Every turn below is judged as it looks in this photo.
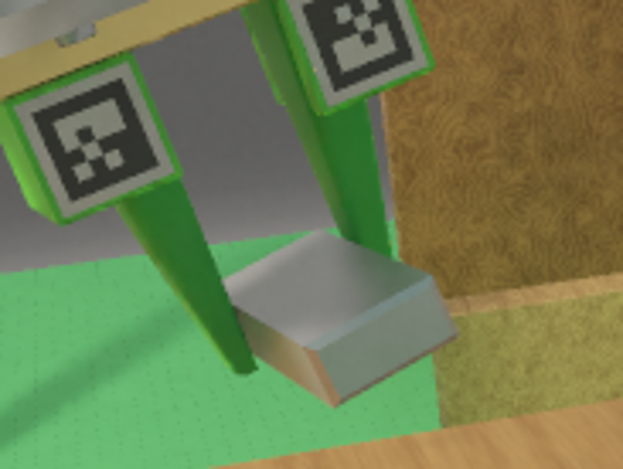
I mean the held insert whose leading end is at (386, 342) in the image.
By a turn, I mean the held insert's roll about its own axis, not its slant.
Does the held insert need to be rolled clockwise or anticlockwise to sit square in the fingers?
clockwise
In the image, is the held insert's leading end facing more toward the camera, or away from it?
toward
